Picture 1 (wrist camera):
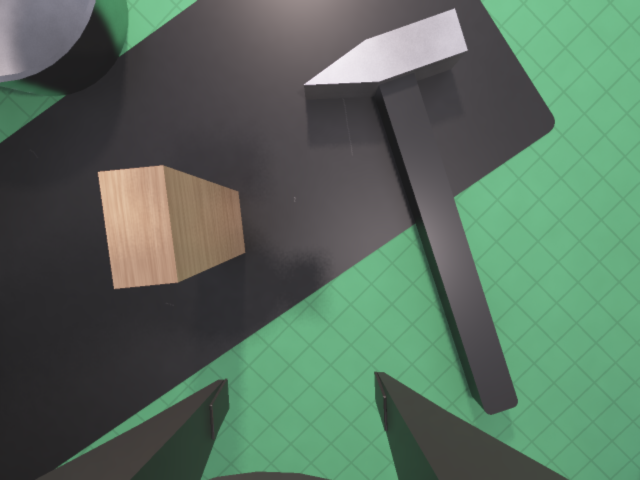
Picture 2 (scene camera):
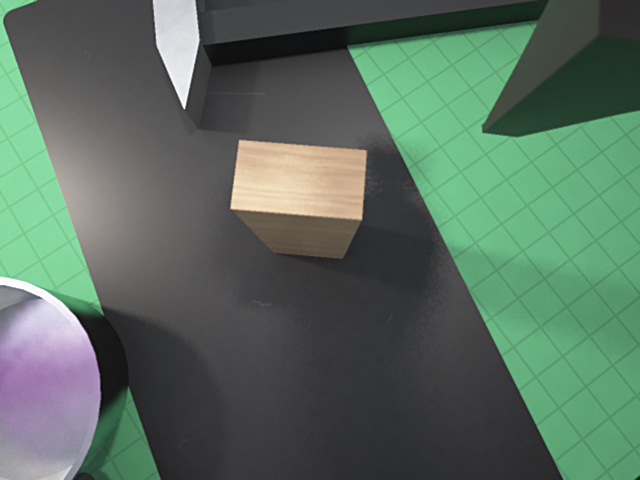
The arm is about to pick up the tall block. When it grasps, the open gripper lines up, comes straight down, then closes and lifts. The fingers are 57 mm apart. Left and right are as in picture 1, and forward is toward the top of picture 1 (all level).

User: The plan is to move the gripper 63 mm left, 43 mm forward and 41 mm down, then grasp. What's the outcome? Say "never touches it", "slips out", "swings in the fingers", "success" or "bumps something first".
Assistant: success
